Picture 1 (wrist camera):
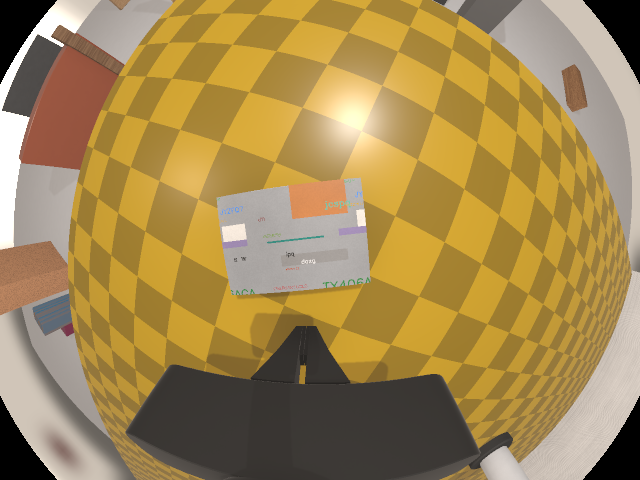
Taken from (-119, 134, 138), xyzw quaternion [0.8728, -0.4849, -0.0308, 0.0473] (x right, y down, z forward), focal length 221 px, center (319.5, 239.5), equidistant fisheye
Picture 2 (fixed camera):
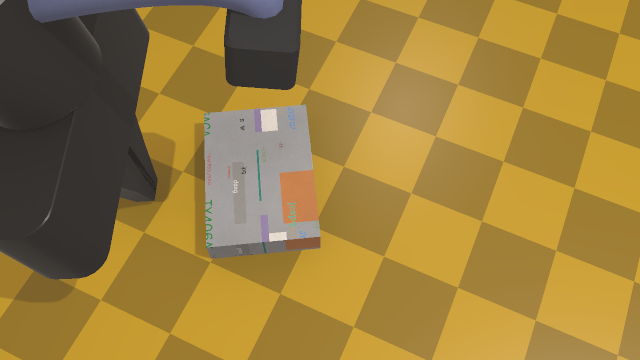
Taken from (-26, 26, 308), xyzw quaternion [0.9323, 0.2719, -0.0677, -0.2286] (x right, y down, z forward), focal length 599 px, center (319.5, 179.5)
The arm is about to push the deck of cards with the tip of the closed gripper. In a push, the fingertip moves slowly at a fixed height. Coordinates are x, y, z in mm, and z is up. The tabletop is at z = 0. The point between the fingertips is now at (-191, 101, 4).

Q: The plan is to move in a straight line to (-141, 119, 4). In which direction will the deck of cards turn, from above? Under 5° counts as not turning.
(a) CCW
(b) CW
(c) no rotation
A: a

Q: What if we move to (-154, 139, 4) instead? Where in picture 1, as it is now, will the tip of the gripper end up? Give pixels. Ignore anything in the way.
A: (284, 259)

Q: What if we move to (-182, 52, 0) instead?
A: (370, 348)

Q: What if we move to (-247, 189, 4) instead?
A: (176, 320)

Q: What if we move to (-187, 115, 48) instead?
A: (280, 356)

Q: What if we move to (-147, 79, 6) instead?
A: (370, 297)
